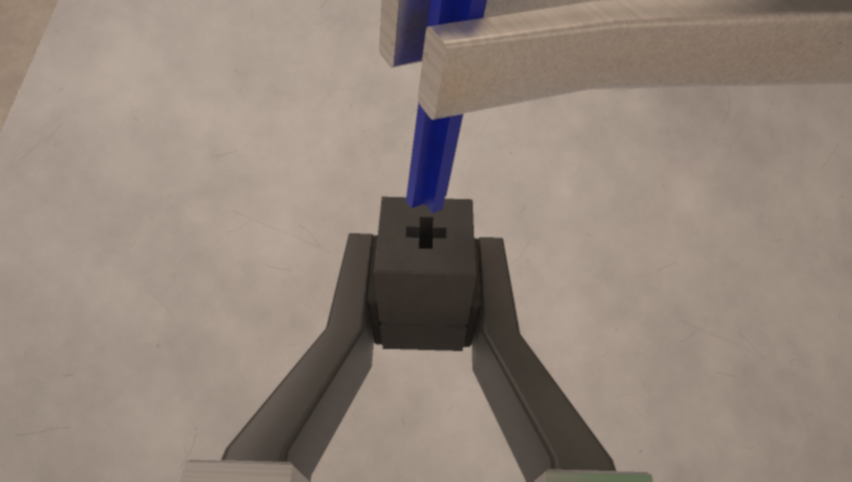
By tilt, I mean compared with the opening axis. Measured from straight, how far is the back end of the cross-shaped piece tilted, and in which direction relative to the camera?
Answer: 5.5°, away from the camera
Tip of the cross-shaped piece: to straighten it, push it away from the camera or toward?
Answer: Away
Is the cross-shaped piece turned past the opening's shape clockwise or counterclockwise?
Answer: counterclockwise
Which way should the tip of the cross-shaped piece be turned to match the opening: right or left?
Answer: Right
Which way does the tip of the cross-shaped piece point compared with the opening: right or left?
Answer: Left
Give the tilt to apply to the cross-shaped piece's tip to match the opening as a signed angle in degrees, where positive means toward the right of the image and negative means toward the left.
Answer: +5.9°
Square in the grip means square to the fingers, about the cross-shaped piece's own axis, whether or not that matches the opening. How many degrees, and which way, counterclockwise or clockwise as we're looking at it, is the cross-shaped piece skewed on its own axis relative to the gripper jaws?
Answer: 2.9 degrees counterclockwise
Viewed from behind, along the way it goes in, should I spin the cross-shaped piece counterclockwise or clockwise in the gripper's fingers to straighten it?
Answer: clockwise
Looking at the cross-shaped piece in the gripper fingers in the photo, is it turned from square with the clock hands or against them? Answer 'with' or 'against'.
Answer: against
